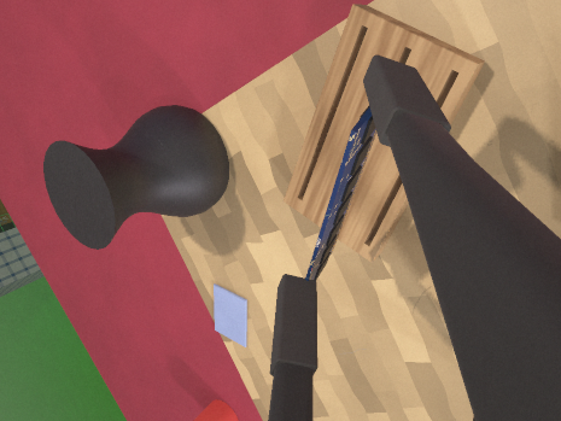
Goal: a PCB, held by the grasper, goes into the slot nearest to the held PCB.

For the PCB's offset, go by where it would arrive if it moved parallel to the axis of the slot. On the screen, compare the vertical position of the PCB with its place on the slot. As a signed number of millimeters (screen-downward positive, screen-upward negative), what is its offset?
-5.4 mm
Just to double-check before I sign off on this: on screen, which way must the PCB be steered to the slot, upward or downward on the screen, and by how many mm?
Downward, 5.4 mm
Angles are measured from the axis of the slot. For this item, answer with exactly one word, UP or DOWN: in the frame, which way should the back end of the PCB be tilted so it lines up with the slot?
UP
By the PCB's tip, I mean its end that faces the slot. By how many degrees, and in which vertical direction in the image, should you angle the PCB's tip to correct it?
19° down
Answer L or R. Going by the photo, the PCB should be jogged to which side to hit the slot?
R
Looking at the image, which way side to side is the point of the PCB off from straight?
Left
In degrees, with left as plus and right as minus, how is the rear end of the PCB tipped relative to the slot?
-2°
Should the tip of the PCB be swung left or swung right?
It should be swung right.
